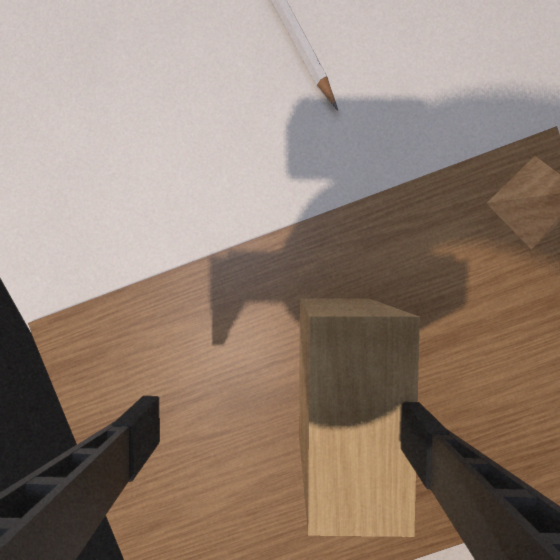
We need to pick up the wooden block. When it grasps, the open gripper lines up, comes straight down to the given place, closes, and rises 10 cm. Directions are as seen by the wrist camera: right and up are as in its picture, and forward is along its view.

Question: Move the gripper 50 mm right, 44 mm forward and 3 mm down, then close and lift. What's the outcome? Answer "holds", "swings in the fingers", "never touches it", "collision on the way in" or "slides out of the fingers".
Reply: holds

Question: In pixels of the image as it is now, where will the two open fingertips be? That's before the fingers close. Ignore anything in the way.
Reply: [294, 382] and [460, 385]

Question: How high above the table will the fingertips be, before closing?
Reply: 16 mm

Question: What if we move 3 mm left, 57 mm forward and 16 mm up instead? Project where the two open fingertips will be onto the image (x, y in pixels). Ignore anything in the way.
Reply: [198, 340] and [350, 343]

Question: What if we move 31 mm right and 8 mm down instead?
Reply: [246, 441] and [487, 447]

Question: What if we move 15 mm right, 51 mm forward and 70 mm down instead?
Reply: [228, 500] and [386, 505]

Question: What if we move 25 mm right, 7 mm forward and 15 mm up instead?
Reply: [231, 371] and [457, 377]
